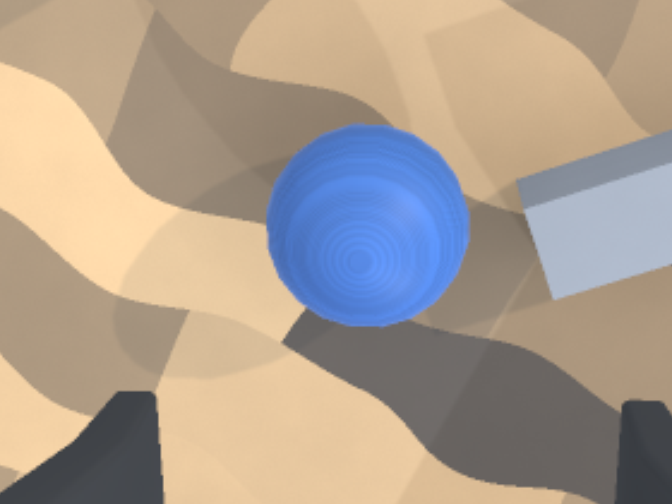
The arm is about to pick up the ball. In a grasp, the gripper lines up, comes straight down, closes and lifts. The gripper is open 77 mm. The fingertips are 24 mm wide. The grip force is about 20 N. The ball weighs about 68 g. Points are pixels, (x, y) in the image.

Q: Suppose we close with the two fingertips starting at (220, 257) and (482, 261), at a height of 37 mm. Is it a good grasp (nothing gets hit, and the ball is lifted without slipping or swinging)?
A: Yes
